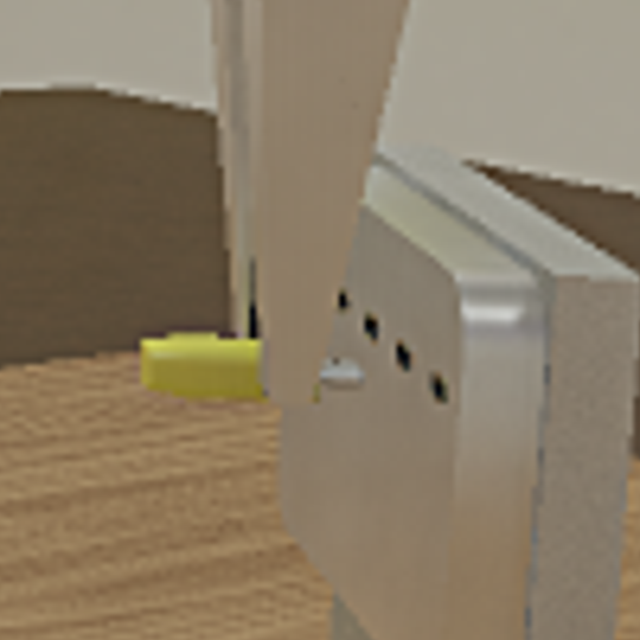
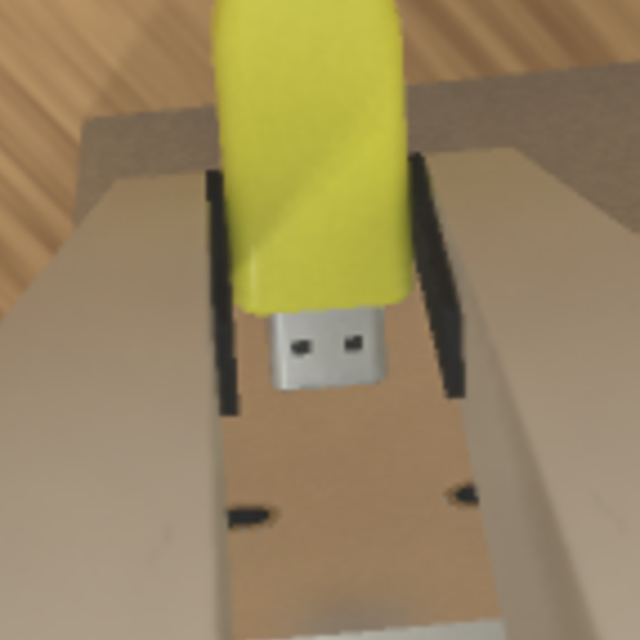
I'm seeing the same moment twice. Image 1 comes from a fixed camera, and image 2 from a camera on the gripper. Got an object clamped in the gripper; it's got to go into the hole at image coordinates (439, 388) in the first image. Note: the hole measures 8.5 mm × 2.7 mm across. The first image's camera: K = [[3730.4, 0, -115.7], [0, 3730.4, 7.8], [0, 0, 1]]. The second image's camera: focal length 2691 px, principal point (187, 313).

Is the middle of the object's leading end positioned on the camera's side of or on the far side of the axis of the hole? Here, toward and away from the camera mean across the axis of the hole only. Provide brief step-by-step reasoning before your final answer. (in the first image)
The first image: tip at (359, 374), hole at (439, 388)
The second image: tip at (329, 381), hole at (211, 520)
Let g be the gap along the axis, d the offset away from the first image's camera, and s the offset downward in the first image
s ≈ -1.6 mm
In the first image it looks 11.9 mm out along the axis: 0.97 g + 0.25 d = 11.9
In the second image it looks 9.4 mm across the axis (right is positive): 0.98 d - 0.17 s = 9.4
Solving: g = 9.9 mm, d = 9.3 mm
Answer: Far side
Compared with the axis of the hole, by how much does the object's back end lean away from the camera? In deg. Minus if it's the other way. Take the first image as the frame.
+1
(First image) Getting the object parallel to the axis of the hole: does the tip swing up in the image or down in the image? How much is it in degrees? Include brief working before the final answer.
Tip at (359, 374)
30 mm back along its center line: (160, 366)
If it were straight, that would be at (161, 367)
The difference has a component of 1.1 px up in the image
At about 6.74 px/mm, that's 1.1 / 6.74 = 0.2 mm
Its back end leans asin(0.2 / 30) = 0° that way
Answer: 0 deg
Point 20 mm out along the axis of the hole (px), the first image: (306, 383)
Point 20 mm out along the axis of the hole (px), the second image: (181, 264)
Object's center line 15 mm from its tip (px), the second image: (315, 182)
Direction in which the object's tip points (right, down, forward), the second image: [0.08, 0.92, 0.39]
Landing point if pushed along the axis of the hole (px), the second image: (341, 505)
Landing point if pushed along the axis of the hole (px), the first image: (423, 376)
